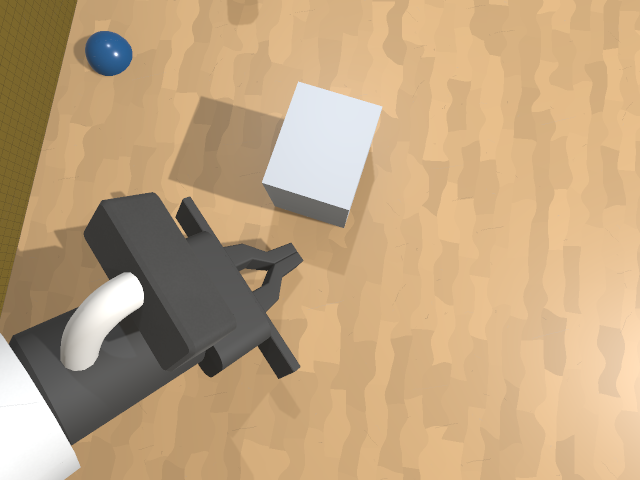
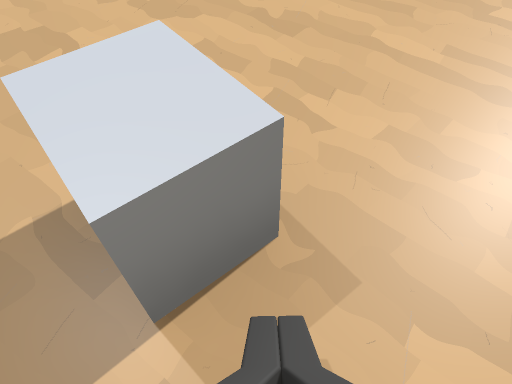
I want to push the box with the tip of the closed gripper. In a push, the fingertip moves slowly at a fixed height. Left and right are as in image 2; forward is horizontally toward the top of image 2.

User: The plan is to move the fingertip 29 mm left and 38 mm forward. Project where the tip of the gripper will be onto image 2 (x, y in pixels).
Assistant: (194, 232)

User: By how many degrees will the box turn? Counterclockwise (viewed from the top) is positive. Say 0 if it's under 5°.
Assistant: 0

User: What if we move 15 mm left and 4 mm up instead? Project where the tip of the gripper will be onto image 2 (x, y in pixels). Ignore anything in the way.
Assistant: (225, 331)

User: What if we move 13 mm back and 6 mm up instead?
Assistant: (279, 380)

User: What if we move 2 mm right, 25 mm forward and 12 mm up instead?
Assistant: (283, 243)
